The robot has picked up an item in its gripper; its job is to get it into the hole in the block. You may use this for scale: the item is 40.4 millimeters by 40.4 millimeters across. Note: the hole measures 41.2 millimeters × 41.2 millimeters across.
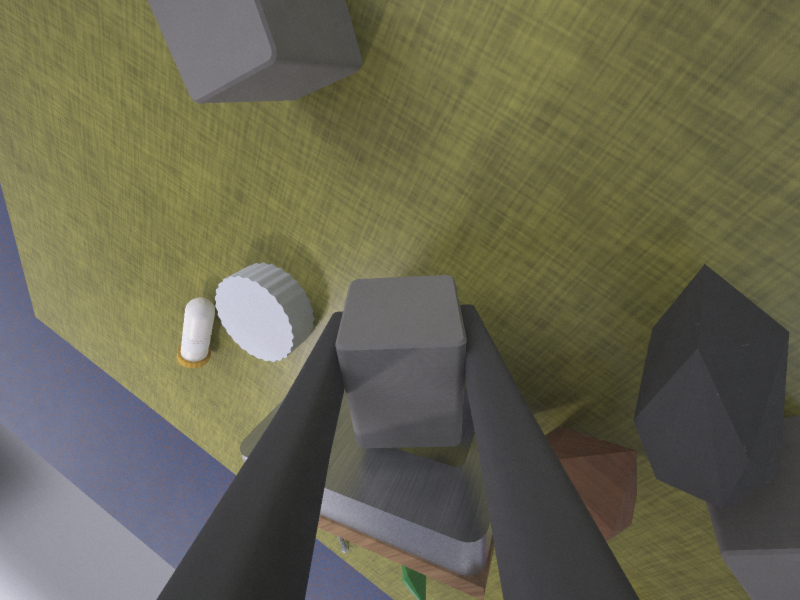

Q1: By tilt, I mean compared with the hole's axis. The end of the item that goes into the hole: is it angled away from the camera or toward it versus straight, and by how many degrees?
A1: Away from the camera, 7.5°
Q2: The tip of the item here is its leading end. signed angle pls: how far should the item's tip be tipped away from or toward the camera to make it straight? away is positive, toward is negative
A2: -7.5°
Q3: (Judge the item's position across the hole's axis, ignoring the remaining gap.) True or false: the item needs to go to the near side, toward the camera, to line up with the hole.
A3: False
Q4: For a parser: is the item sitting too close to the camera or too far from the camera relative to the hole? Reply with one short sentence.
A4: It is too close to the camera.
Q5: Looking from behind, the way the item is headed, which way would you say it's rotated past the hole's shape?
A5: Counterclockwise.
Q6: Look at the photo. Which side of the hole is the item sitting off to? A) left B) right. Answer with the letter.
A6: A
